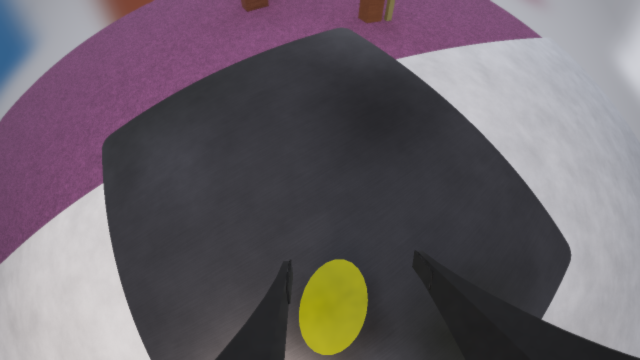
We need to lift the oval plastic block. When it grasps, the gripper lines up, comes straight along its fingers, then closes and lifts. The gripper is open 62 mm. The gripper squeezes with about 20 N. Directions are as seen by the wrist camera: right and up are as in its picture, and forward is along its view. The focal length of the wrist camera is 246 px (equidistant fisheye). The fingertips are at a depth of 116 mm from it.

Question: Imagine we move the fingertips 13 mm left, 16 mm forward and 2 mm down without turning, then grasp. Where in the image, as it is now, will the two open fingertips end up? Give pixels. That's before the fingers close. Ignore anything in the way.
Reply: [272, 261] and [381, 255]

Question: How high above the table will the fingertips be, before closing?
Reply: 44 mm

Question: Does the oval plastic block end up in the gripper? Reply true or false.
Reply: false
